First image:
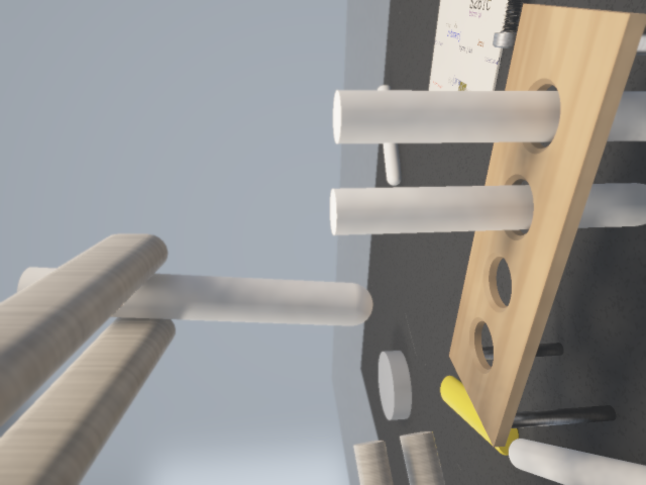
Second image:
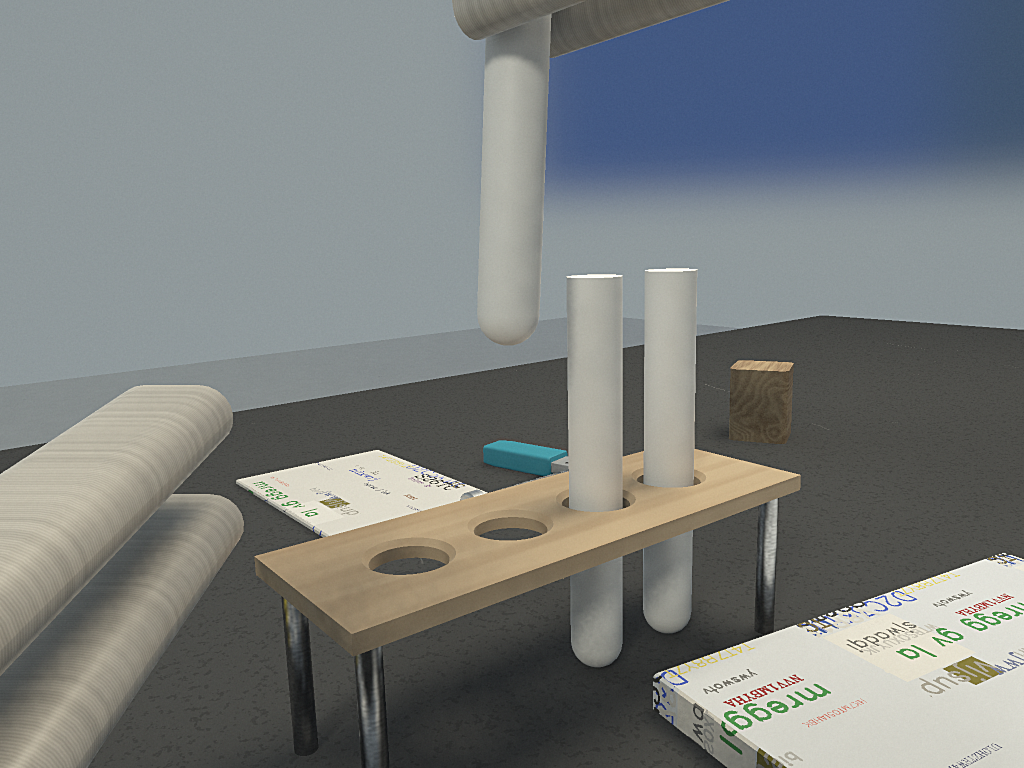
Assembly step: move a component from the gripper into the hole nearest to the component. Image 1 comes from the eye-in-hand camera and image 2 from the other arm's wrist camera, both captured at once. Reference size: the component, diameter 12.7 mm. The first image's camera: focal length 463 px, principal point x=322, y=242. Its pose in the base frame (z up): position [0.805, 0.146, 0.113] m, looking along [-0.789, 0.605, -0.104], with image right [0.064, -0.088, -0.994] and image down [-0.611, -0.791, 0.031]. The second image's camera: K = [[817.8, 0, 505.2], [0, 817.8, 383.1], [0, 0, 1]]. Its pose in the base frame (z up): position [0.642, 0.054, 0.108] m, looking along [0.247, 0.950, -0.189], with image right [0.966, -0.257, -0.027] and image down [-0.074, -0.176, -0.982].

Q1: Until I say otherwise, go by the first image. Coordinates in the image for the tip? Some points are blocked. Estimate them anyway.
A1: x=371, y=305
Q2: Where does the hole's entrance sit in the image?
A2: x=496, y=282
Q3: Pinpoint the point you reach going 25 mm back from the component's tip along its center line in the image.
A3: x=288, y=301
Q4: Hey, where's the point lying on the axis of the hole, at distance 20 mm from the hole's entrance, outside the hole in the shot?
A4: x=435, y=285
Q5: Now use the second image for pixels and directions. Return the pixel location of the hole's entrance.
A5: x=510, y=524
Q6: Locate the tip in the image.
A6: x=507, y=345
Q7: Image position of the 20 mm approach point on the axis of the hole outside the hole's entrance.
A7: x=508, y=436
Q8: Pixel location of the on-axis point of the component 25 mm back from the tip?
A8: x=511, y=221
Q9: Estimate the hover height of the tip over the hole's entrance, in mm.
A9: 40.8
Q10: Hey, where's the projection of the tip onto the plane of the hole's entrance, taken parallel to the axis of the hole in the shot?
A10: x=512, y=533
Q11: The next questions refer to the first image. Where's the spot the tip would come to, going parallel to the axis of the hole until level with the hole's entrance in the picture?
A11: x=500, y=299
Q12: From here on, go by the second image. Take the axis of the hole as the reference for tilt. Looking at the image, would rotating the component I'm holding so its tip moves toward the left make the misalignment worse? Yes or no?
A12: Yes
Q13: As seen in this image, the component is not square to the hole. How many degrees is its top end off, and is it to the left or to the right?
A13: 4 degrees, to the right
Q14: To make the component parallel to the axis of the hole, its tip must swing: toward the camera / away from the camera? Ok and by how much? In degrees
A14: 4 degrees away
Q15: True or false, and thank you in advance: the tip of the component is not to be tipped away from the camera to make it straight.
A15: False
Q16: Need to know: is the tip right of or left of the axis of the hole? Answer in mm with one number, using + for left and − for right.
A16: -0.3
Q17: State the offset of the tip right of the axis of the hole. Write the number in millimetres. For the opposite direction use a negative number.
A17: 0.3
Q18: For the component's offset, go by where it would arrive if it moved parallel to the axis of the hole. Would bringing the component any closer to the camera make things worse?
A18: Yes
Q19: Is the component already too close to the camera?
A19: Yes
